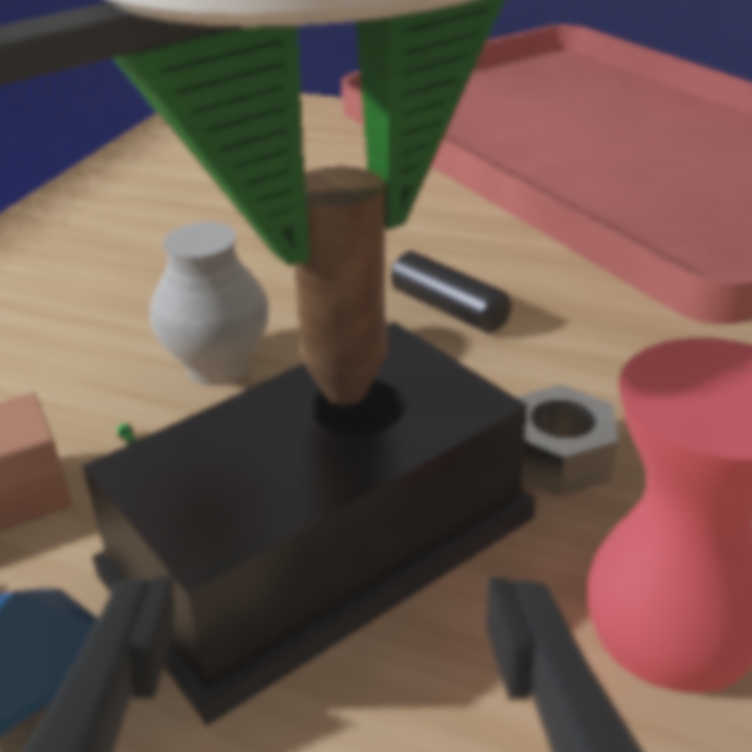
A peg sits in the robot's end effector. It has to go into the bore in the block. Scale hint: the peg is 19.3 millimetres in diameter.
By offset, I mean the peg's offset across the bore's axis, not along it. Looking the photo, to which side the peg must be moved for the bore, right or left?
Right
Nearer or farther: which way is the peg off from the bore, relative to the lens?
Farther
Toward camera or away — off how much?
3.6 mm away from the camera.
